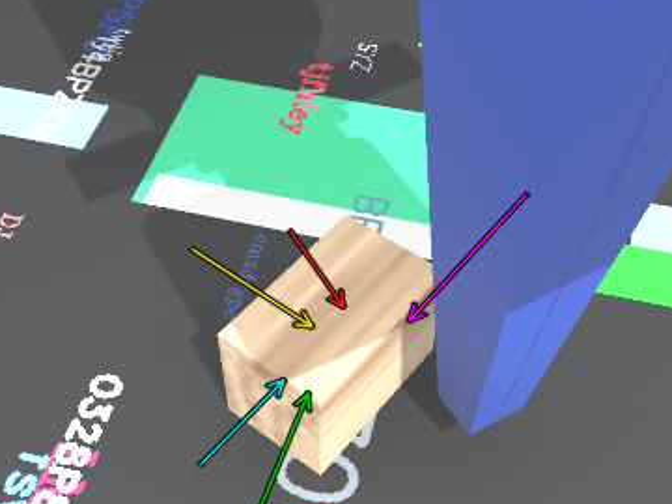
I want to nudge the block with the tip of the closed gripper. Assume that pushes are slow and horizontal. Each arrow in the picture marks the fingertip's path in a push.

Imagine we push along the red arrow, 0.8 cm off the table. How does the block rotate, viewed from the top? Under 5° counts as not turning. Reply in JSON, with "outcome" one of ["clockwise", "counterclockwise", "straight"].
{"outcome": "clockwise"}

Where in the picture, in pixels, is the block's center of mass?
(333, 342)

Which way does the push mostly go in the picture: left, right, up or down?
down

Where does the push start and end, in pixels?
From (290, 231) to (343, 306)
